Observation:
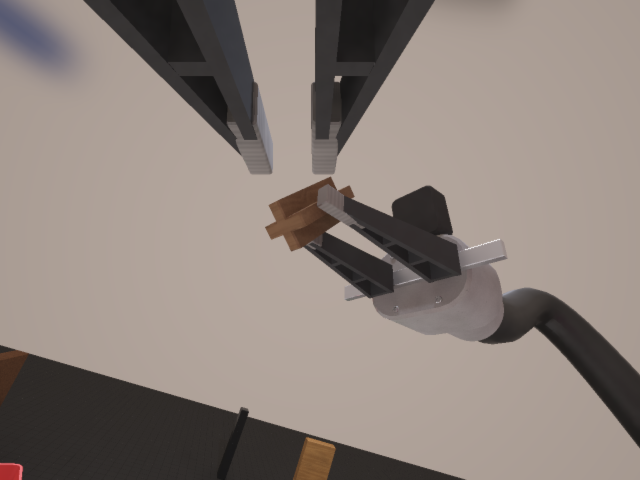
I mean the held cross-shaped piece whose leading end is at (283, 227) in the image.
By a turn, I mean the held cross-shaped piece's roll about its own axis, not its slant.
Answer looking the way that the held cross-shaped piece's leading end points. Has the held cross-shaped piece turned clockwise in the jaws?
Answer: No
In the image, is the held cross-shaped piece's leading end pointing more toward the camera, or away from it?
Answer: Toward
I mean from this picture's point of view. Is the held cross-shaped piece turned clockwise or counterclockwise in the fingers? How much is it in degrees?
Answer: Clockwise, 4.2 deg
